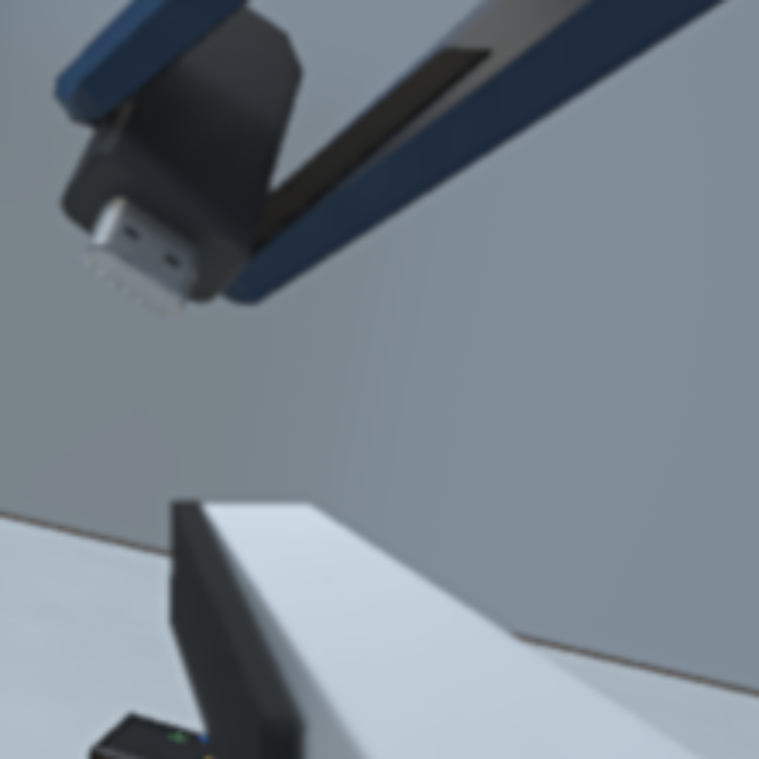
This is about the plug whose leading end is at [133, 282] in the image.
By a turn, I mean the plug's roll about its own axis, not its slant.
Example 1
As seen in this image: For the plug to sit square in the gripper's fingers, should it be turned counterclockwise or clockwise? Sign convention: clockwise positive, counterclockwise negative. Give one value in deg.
+17
